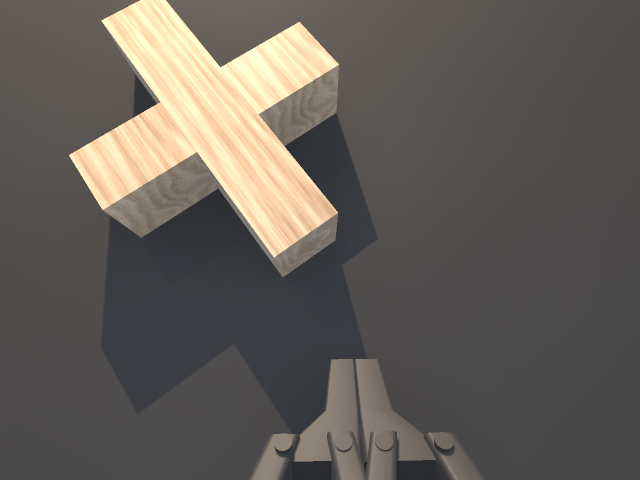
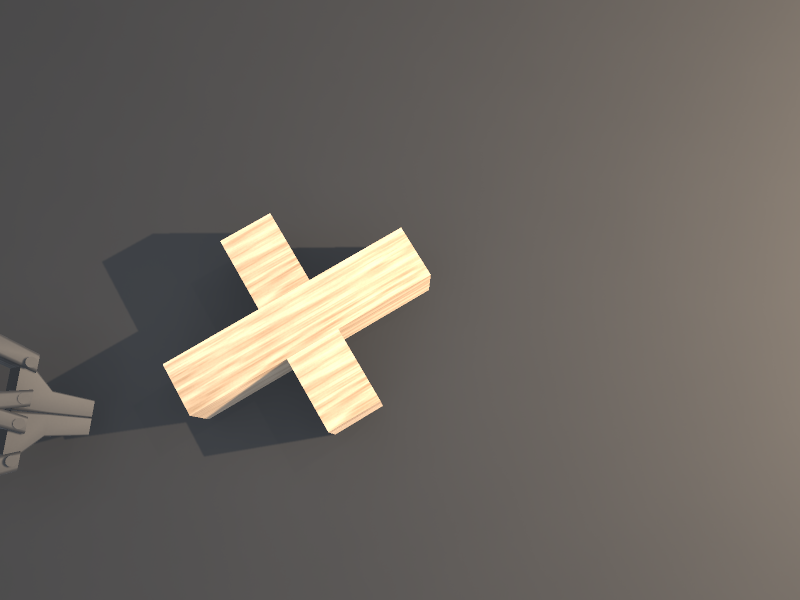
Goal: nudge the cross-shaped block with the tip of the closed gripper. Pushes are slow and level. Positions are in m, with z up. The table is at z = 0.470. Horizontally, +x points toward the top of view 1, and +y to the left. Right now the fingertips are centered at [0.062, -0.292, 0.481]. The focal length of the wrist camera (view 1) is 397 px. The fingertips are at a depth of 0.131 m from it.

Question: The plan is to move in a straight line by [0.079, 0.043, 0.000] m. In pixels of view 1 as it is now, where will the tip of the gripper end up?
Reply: [237, 168]

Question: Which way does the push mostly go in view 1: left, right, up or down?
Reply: up

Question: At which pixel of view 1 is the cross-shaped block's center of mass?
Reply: [219, 131]

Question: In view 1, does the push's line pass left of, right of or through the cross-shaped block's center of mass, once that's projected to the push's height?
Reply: Through it

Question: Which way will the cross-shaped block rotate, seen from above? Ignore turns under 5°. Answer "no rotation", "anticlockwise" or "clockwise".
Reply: no rotation

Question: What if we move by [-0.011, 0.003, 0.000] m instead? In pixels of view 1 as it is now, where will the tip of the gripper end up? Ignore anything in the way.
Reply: [343, 419]

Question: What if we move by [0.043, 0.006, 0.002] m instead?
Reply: [333, 255]
